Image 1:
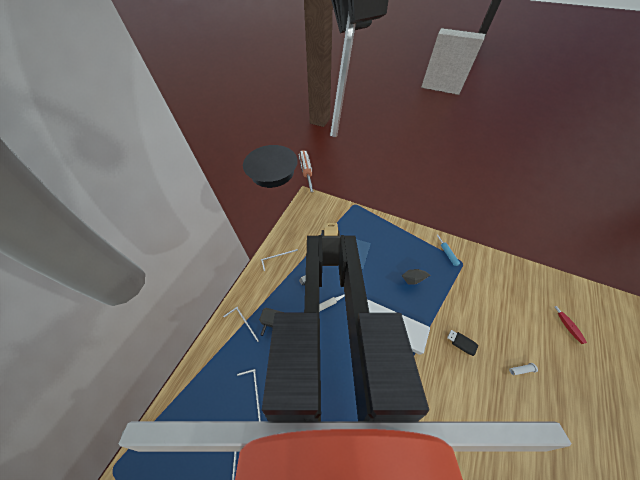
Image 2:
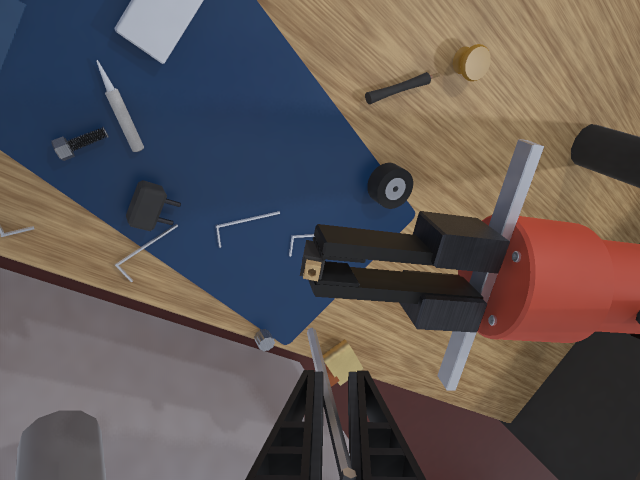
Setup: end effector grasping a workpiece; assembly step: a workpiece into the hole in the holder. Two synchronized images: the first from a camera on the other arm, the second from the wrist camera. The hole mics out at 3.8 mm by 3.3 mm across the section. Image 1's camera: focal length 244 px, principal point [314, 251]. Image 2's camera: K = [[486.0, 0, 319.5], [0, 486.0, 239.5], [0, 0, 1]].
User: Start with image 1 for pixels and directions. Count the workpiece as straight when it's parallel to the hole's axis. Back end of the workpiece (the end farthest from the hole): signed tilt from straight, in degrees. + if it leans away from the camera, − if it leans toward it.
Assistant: -8°

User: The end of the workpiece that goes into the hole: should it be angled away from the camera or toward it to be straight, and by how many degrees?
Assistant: Toward the camera, 8°

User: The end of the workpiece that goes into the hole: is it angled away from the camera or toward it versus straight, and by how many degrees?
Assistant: Away from the camera, 8°

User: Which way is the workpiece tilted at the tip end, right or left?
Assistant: Left

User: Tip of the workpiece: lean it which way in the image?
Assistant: Right

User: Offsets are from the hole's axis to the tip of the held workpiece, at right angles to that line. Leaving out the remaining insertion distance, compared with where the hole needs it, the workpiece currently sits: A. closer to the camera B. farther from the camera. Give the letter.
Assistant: A
